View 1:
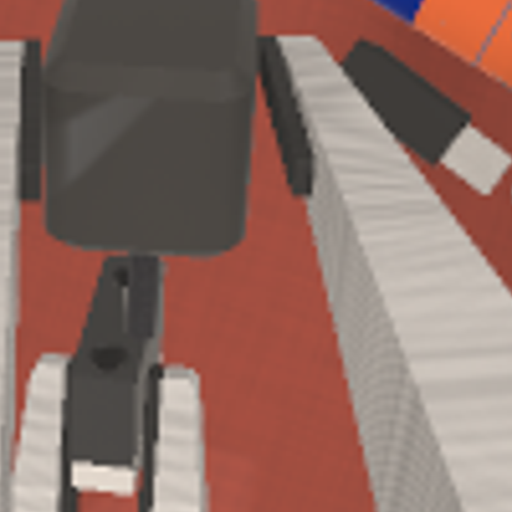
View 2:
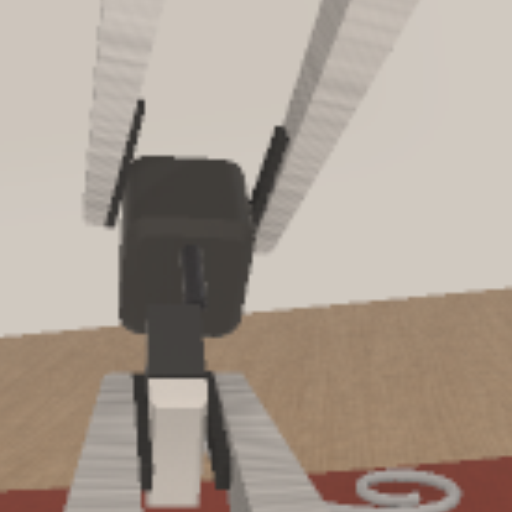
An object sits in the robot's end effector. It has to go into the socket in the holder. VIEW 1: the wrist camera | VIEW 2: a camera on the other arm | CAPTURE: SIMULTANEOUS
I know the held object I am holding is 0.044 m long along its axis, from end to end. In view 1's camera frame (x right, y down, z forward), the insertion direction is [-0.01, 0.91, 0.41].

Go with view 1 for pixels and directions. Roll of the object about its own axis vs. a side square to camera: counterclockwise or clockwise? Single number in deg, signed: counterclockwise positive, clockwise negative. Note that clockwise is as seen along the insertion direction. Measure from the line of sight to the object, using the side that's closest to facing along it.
-4
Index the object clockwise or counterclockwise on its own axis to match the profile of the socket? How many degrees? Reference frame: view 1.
clockwise, 3°
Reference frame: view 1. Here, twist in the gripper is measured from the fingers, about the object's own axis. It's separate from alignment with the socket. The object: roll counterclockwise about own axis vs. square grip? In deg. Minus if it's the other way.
-9
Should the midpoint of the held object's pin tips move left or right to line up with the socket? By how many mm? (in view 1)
left, 3.9 mm
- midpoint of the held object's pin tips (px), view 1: (147,290)
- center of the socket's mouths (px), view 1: (120,314)
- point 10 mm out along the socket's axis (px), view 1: (121,261)
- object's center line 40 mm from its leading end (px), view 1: (155,45)
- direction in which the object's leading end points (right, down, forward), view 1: [-0.01, 0.91, 0.41]
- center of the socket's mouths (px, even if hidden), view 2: (170,361)
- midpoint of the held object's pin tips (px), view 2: (190,343)
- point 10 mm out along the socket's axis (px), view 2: (168,325)
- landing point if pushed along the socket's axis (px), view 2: (191,362)
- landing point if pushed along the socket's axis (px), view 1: (147,317)
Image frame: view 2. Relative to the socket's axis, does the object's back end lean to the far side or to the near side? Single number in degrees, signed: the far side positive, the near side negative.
0
